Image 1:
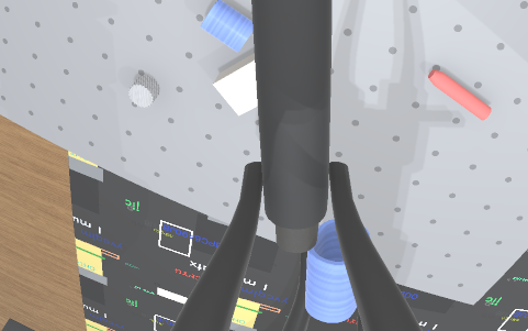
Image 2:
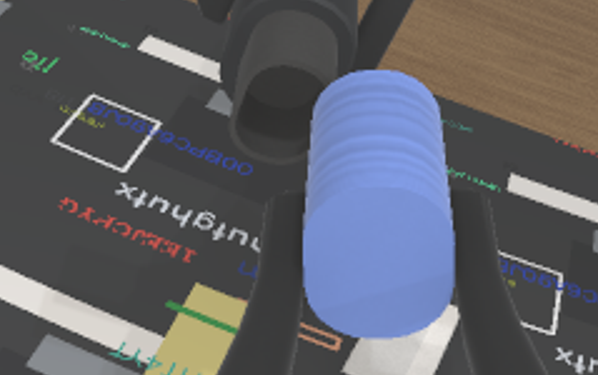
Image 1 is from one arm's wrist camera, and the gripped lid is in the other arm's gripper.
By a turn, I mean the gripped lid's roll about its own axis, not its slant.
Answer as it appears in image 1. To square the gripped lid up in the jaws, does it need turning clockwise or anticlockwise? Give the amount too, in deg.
0°
